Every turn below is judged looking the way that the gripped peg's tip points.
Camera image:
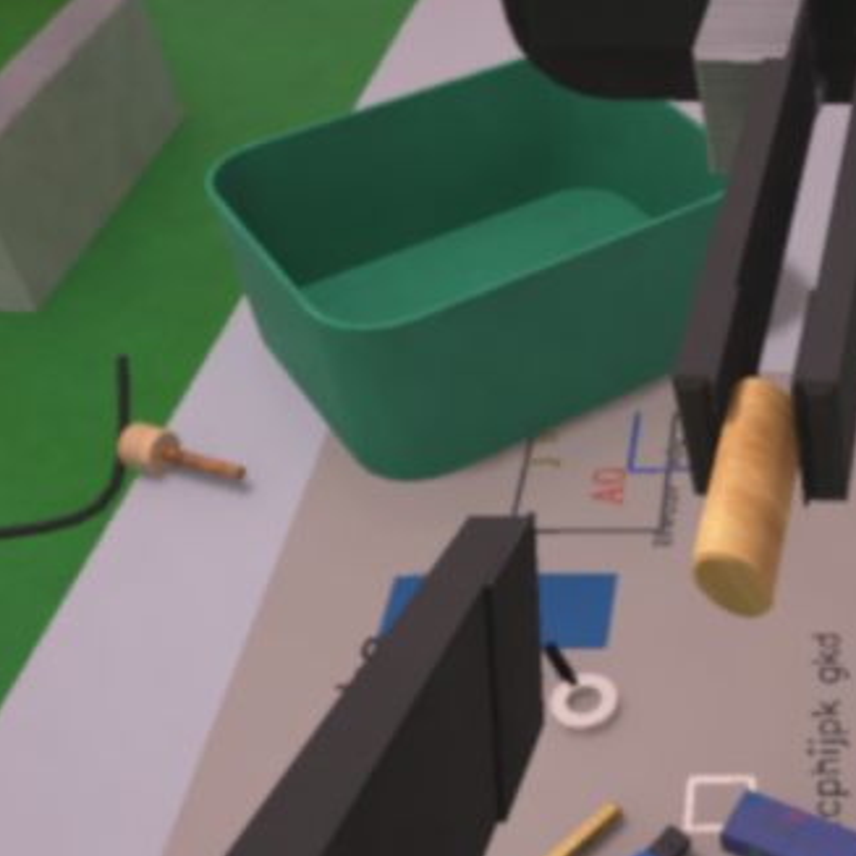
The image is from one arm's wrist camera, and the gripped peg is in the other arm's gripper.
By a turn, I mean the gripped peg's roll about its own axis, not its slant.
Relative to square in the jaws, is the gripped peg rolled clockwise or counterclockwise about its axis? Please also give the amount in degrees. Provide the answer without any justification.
25° clockwise
